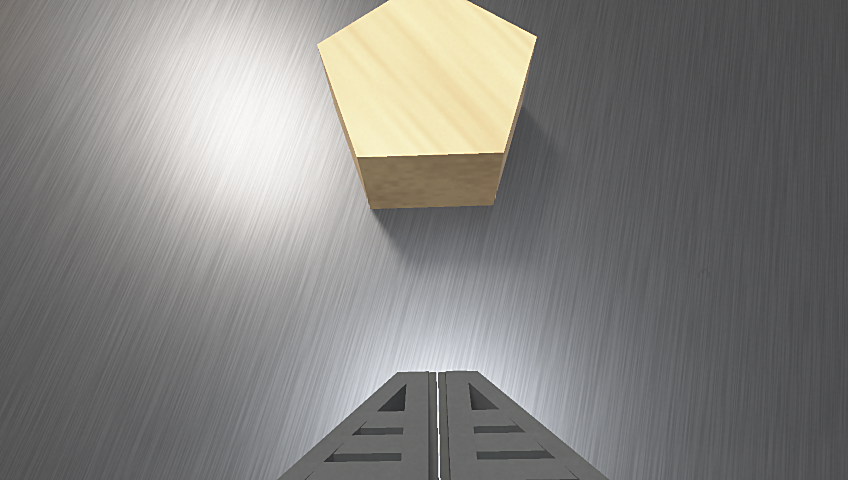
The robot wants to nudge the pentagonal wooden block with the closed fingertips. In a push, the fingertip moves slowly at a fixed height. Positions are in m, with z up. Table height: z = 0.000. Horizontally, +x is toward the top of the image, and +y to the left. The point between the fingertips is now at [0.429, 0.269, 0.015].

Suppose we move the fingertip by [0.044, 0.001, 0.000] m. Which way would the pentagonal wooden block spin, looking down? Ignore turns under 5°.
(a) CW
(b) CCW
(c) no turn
c

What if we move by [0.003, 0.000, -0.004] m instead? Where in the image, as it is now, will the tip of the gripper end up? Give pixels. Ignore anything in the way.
[437, 379]
